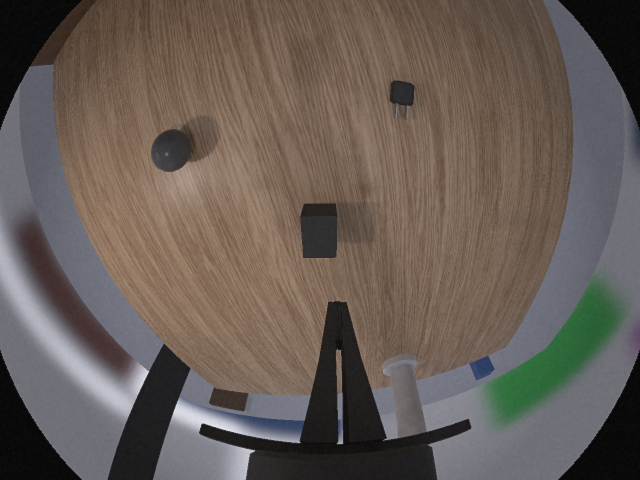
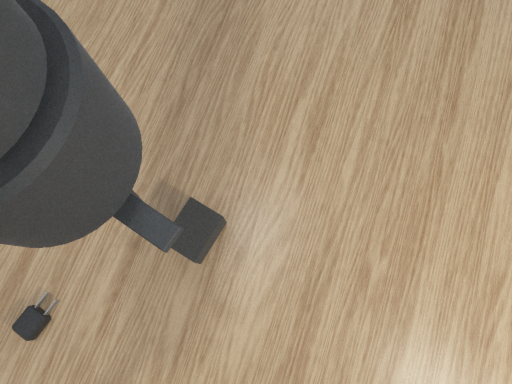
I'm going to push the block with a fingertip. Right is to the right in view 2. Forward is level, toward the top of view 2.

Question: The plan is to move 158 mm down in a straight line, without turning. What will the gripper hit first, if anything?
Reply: The block
